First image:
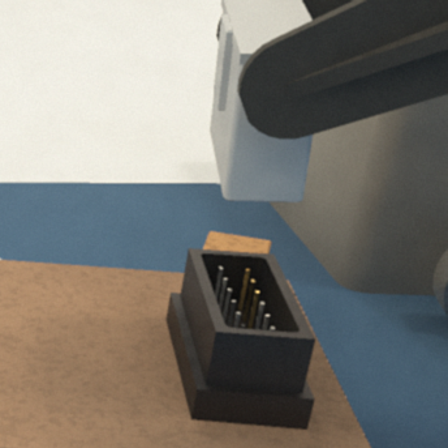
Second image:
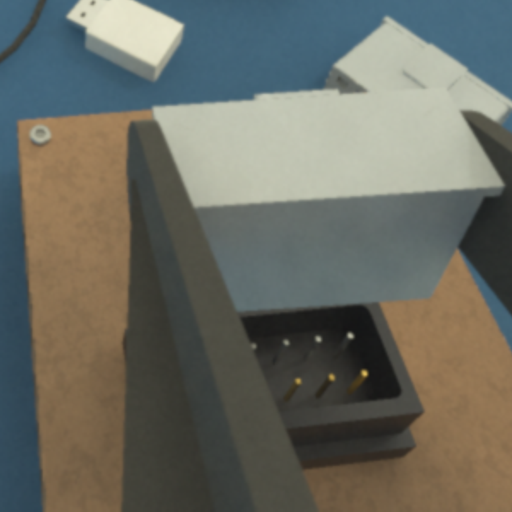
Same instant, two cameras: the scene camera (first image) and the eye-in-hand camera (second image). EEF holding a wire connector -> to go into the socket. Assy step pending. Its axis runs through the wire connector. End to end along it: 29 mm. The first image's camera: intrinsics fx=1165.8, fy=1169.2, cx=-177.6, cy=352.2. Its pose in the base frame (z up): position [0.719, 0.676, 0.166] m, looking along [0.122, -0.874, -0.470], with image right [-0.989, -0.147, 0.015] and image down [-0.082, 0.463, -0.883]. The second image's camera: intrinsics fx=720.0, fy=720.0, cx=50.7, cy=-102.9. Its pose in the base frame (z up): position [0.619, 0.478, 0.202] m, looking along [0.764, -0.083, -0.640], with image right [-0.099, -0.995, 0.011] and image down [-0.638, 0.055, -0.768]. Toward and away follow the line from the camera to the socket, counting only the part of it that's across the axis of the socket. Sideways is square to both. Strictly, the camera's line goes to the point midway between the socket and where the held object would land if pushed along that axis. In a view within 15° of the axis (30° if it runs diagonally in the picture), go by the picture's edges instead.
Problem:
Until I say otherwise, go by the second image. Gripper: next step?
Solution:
Tilt the wire connector's top 5 deg to the right, pivoting on its leading end. Roll it 3 deg anticlockwise, as seen from its top. Shift the wire connector 5.8 mm to the right and 0.9 mm nearer to the camera. Then push it straight in.

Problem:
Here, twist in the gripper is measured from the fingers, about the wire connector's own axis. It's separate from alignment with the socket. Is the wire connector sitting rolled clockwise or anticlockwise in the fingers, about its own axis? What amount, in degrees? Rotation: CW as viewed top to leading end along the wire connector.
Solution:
0 deg
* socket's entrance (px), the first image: (246, 290)
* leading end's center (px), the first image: (252, 163)
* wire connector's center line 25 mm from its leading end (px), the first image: (268, 42)
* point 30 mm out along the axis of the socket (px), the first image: (273, 158)
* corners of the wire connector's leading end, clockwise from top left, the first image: (208, 129), (278, 130), (303, 203), (223, 201)
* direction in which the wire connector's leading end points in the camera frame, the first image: [0.06, 0.86, 0.51]
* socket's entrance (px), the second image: (277, 360)
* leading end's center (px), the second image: (286, 258)
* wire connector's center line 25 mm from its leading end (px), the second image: (312, 162)
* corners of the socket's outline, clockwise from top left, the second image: (158, 325), (367, 303), (405, 397), (177, 424)
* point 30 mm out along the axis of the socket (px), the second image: (320, 288)
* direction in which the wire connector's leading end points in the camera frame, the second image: [0.06, 0.81, 0.59]
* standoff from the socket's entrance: 29.7 mm
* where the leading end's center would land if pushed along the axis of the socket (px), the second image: (250, 332)
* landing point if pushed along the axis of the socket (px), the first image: (227, 295)
